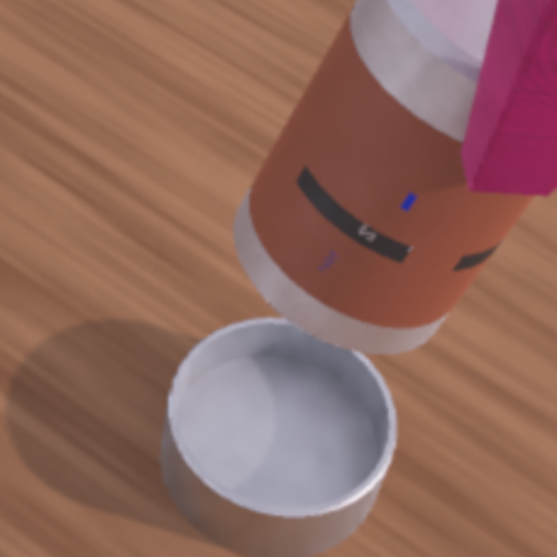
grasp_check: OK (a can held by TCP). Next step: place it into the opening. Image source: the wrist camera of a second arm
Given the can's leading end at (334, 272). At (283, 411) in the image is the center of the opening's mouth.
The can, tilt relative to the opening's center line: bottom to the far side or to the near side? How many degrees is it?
12° to the near side
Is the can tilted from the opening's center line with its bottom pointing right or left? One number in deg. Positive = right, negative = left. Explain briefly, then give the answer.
Bottom at (334, 272)
50 mm back along its center line: (487, 35)
If it were straight, that would be at (398, 48)
The difference has a component of 84.0 px right
At about 7.33 px/mm, that's 84.0 / 7.33 = 11.5 mm
Its top leans asin(11.5 / 50) = 13° that way, so its bottom points left
Answer: -13
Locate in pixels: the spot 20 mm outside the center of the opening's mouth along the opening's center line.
(301, 347)
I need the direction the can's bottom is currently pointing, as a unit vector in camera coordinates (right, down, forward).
[-0.39, 0.70, 0.60]
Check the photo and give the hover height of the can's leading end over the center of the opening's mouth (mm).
41.1
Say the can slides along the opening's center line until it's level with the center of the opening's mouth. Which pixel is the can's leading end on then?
(294, 410)
